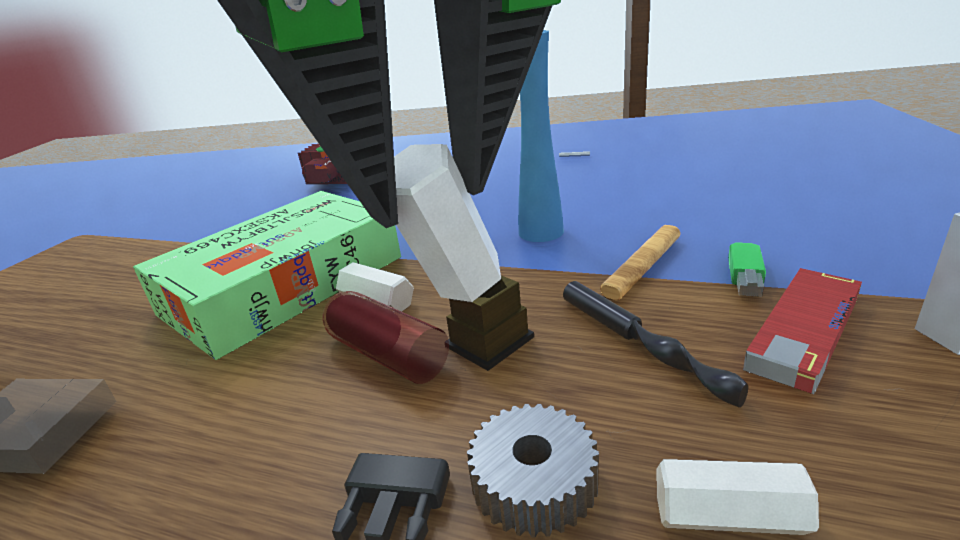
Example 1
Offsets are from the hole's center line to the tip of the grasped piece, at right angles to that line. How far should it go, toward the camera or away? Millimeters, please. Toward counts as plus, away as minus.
-81.6 mm

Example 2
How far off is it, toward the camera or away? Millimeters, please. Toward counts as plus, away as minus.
+81.6 mm

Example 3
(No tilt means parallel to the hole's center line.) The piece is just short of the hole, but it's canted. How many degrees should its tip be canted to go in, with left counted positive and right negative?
+15°

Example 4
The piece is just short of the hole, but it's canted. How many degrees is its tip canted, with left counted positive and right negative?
-15°

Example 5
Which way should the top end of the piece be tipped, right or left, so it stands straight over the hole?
It should be tipped right.

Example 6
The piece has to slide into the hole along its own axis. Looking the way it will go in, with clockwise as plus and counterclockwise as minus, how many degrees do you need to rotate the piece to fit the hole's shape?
-14°

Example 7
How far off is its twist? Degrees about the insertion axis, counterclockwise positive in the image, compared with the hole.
-14

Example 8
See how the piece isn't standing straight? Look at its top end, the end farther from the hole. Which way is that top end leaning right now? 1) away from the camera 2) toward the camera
2
